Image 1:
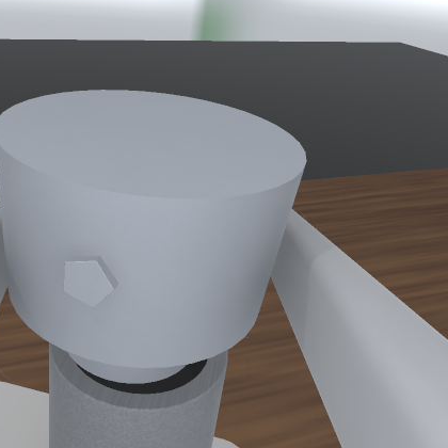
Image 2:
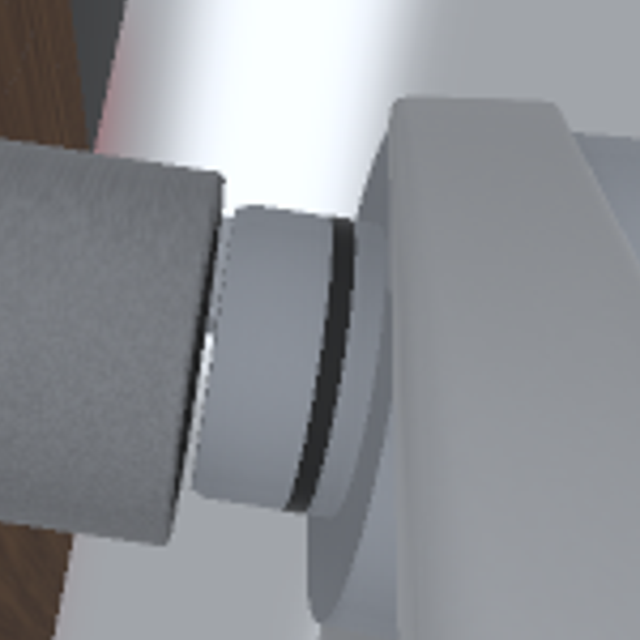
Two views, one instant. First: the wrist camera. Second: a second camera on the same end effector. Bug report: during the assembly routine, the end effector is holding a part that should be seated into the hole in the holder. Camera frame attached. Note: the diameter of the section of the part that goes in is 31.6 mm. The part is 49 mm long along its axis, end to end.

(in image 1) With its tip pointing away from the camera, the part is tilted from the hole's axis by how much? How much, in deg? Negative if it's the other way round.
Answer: -0.7
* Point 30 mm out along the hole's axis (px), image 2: [471, 403]
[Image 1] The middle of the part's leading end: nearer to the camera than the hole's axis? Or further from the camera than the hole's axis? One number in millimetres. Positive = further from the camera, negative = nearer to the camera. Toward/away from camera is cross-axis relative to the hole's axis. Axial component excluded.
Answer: 0
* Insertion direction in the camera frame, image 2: [-0.99, -0.15, 0.01]
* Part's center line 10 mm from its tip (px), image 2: [305, 363]
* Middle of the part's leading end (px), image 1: [129, 335]
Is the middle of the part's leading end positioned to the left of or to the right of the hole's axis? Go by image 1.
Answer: Left
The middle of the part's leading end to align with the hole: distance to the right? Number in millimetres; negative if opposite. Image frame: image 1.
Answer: 2
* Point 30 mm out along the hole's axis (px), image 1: [149, 226]
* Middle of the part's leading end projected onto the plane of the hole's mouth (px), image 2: [198, 347]
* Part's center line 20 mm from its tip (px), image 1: [137, 260]
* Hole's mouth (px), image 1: [139, 340]
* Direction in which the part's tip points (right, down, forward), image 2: [-0.99, -0.16, -0.01]
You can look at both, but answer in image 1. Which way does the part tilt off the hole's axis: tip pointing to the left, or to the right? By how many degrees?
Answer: 1.1 deg left
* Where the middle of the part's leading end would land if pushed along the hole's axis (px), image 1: [128, 340]
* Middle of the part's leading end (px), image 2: [212, 349]
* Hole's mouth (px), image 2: [197, 360]
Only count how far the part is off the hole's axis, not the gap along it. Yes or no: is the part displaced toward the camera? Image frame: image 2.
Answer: Yes
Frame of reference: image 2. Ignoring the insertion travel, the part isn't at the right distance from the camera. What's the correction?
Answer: Move it farther from the camera.
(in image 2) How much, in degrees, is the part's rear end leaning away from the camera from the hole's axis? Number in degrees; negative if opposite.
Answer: 1.3
